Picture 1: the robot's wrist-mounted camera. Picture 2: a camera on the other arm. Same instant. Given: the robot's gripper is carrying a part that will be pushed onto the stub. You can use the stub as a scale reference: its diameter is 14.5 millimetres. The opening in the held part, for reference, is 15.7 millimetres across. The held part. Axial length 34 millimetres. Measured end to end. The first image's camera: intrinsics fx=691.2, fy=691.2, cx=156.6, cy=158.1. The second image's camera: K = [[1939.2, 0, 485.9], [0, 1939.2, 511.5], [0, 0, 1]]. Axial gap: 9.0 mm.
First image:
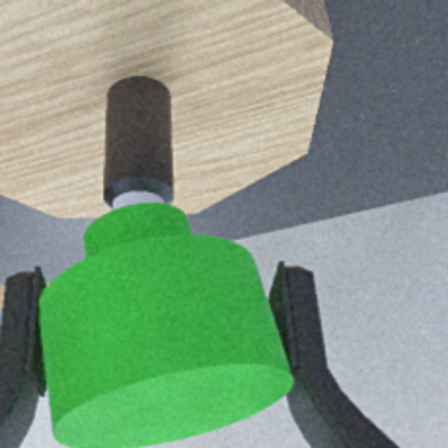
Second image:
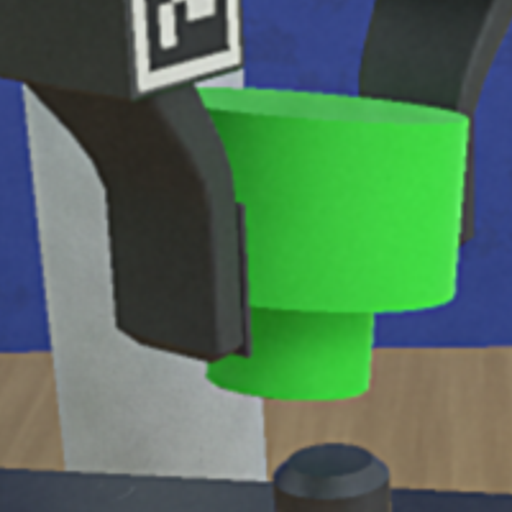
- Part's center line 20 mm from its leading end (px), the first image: (157, 331)
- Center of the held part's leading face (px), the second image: (287, 382)
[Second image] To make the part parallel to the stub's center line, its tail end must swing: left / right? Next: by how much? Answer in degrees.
7° left
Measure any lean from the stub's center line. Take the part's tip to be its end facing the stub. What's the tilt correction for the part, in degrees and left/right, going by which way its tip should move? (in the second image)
7° right
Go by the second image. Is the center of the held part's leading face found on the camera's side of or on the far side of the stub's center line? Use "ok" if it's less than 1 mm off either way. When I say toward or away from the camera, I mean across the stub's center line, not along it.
Far side
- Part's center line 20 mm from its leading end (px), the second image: (297, 219)
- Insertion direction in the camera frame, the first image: [-0.02, -0.82, 0.58]
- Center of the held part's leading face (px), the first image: (136, 230)
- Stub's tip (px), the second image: (330, 459)
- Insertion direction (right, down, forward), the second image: [0.01, 0.91, 0.42]
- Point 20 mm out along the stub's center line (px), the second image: (322, 304)
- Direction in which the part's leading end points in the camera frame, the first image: [-0.20, -0.80, 0.57]
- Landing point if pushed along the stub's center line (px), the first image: (136, 189)
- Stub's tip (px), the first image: (138, 205)
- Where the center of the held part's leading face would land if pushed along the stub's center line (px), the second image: (291, 450)
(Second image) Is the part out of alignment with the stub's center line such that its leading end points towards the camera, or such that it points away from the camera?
Towards
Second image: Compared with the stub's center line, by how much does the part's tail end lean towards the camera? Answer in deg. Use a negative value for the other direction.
-8
